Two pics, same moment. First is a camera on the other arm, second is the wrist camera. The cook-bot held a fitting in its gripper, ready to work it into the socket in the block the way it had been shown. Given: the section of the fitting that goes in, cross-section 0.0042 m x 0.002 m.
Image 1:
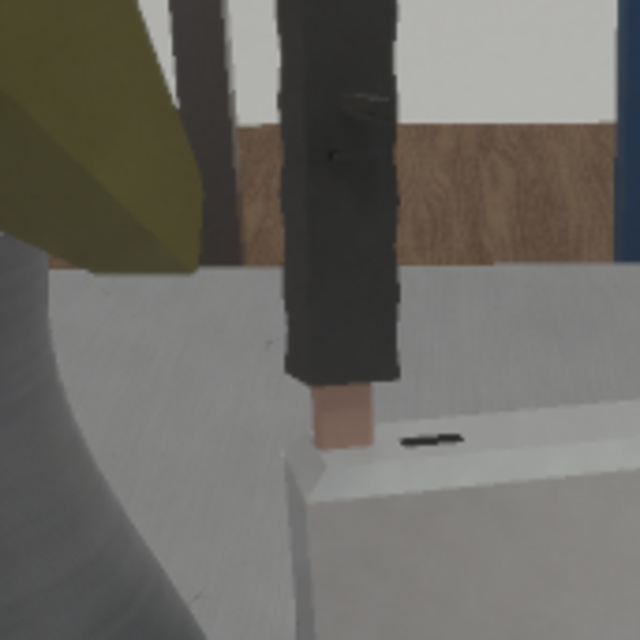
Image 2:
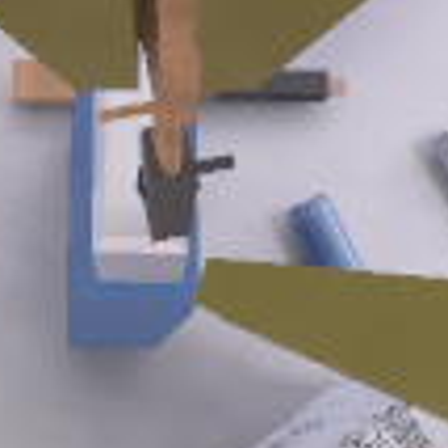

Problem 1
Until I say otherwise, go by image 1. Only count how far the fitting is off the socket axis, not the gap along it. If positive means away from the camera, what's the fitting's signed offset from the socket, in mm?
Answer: -4 mm
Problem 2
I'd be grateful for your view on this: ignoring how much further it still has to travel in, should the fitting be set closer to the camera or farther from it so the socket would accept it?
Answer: farther
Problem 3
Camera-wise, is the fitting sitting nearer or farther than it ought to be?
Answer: nearer
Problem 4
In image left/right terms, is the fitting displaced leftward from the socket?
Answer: Yes
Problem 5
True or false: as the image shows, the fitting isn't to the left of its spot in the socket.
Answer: False
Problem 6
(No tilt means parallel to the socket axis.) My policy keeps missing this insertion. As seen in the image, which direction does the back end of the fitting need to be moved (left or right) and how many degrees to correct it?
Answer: Left, 3 degrees
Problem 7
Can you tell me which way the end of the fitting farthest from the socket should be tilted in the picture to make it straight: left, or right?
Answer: Left
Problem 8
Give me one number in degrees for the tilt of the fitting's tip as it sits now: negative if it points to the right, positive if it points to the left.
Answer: +3°
